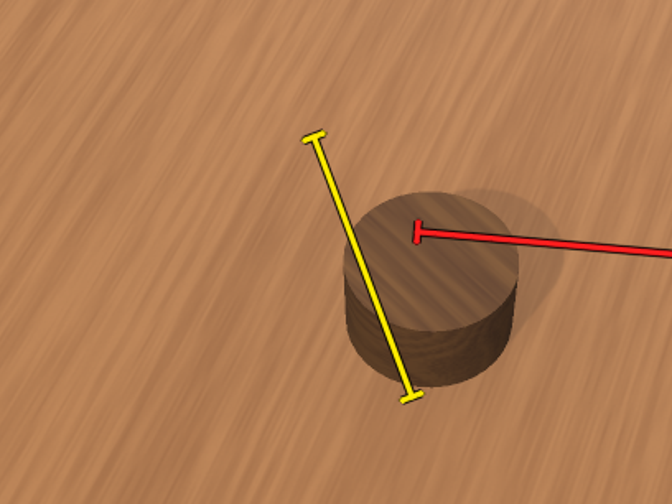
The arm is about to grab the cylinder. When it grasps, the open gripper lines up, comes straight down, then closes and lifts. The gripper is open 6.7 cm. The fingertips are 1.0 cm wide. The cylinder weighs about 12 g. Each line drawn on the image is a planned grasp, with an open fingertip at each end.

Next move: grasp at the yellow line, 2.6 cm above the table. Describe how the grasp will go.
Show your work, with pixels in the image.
Open fingertips: (313, 136) and (411, 396)
Way in: clear.
Between the pads: nothing. They close 0.6 cm short of it.
Answer: The fingers miss it, and close on air.
